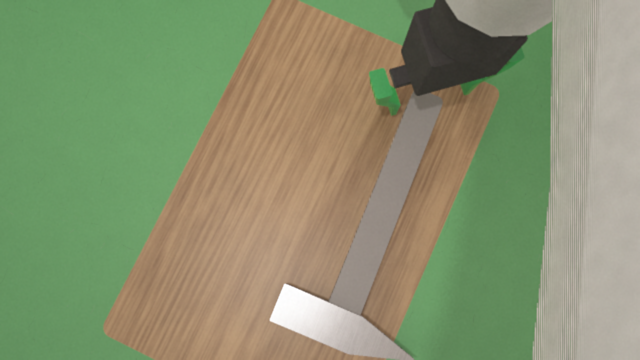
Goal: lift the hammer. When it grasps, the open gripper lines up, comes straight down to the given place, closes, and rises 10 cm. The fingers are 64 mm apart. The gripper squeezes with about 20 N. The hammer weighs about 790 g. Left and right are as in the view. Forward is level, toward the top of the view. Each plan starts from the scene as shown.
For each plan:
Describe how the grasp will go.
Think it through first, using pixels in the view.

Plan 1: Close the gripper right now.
Open fingertips: (393, 105) and (461, 87)
Their height above the table: 10 mm
Way in: clear.
The fingers overlap it by 14 mm from their tips.
They meet a corner or a slope.
That's too steep for friction to hold.
Answer: It slips out as the fingers close.

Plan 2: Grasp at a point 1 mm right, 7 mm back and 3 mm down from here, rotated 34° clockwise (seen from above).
Open fingertips: (393, 94) and (461, 114)
Their height above the table: 6 mm
Way in: clear.
The fingers overlap it by 17 mm from their tips.
Width at the pads: 28 mm
Once gripped, the pads press on it head-on.
Weight: about 790 g
Center of mass: (338, 310), 200 mm horizontally from the middle of where it's gripped
That's more twist than the pads can resist.
Answer: It swings in the fingers, since they grip too far from its center of mass.
